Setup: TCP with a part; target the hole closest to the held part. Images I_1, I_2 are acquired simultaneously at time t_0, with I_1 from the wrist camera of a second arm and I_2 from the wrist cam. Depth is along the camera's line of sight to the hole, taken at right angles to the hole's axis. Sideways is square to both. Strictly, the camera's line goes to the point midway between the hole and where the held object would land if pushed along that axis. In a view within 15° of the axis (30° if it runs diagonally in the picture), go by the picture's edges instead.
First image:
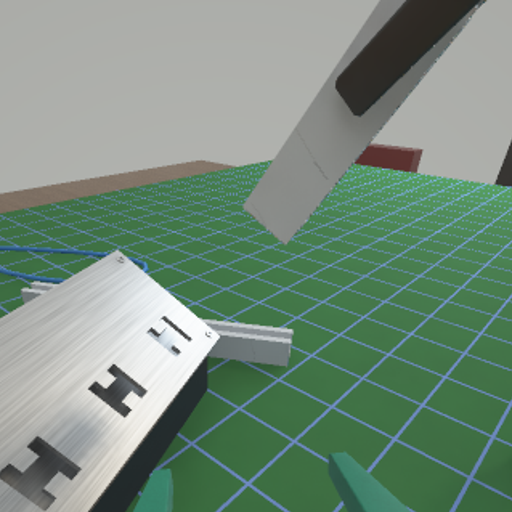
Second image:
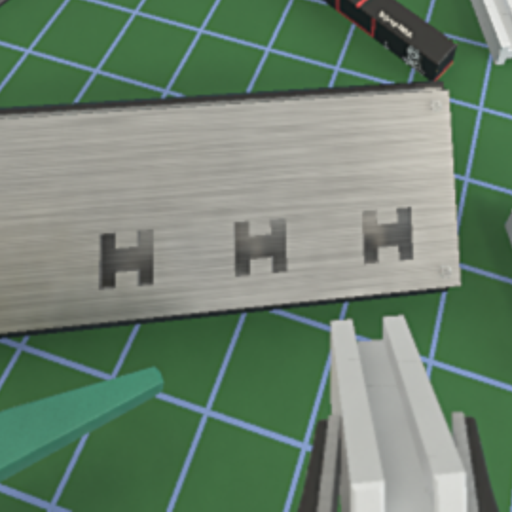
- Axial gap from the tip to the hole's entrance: 82.4 mm
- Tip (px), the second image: (367, 357)
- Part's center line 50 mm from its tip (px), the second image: (395, 479)
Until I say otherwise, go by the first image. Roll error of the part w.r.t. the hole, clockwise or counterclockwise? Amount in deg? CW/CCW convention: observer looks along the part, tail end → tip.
Clockwise, 2°
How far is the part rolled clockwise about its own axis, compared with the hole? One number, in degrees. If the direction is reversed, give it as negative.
2
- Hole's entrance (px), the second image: (387, 235)
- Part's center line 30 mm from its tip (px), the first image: (333, 136)
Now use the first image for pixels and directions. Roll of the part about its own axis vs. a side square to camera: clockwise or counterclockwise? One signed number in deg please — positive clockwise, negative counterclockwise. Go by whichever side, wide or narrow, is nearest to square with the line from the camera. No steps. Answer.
5
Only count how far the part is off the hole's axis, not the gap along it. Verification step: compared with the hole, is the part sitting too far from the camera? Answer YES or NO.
NO
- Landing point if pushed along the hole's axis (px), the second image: (347, 254)
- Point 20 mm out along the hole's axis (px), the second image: (394, 251)
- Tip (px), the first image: (271, 220)
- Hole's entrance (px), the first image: (170, 335)
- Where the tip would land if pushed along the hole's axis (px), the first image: (164, 358)
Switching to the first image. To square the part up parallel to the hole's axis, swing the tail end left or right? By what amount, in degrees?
Right, 1°
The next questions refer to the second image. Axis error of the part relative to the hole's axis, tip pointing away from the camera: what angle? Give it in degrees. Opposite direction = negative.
1
